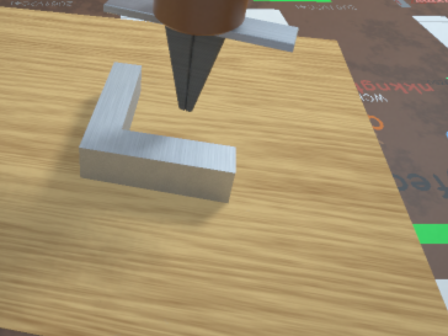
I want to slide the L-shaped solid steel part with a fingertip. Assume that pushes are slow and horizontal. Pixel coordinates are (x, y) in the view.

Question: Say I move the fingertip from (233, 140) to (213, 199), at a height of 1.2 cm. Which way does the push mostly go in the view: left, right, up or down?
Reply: down

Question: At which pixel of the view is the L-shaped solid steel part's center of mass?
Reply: (137, 135)

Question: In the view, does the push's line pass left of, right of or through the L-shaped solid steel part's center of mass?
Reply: Right of it

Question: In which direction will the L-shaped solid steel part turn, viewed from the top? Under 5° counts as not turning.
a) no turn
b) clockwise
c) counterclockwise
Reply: b
